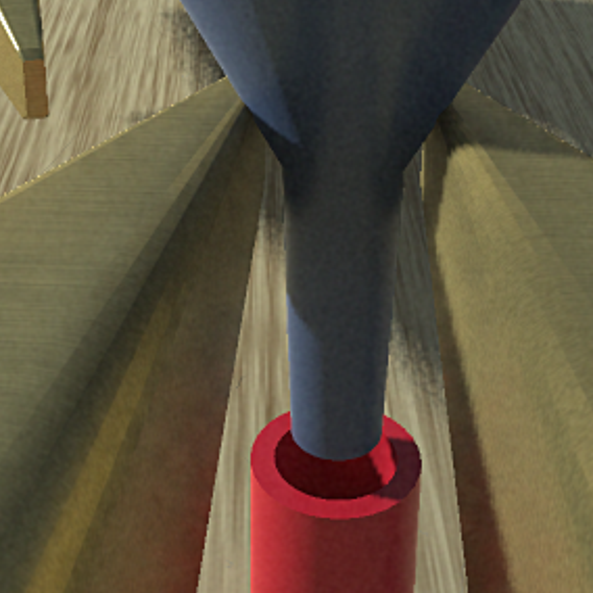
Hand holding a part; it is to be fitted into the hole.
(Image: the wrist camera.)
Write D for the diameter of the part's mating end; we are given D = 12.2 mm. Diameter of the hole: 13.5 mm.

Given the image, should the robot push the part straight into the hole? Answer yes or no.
Yes. It's lined up and straight, so guide it straight in.
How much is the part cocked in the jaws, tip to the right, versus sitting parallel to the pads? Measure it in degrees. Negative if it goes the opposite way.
0
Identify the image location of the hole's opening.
(335, 456)
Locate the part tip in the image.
(336, 429)
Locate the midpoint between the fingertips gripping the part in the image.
(343, 133)
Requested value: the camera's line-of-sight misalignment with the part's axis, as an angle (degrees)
53
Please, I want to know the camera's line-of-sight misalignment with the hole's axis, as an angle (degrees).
51
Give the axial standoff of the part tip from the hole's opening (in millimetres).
4
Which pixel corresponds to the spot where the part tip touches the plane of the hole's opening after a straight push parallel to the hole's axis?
(335, 458)
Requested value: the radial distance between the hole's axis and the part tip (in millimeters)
0
